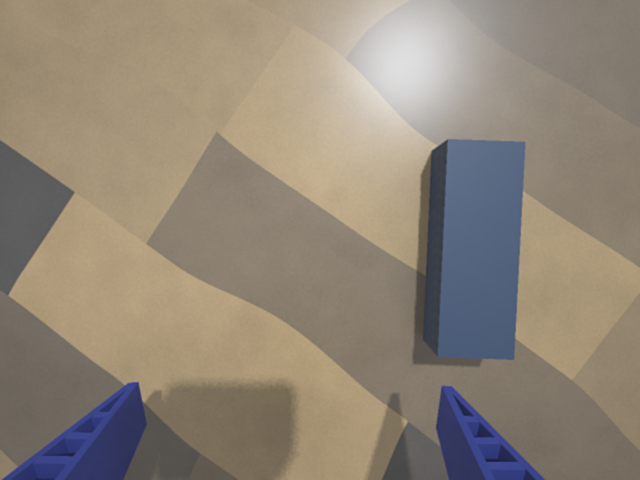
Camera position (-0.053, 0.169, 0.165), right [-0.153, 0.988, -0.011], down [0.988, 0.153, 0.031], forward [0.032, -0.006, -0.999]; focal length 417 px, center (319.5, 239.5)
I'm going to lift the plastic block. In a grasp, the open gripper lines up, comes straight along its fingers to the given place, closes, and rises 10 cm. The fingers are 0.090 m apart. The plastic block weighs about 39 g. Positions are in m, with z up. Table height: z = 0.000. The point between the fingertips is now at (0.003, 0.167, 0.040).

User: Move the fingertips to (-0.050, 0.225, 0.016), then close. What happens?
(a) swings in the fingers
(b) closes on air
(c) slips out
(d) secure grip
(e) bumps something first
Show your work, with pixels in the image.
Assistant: Open fingertips: (352, 257) and (606, 260)
Their height above the table: 0.016 m
Way in: clear.
The fingers overlap it by 0.009 m from their tips.
Width at the pads: 0.026 m
Once gripped, the pads press on it head-on.
Weight: about 39 g
Center of mass: (470, 248)
The pads can hold that.
Answer: d

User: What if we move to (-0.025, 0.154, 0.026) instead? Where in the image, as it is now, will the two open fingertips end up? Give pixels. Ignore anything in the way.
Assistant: (134, 301) and (402, 303)
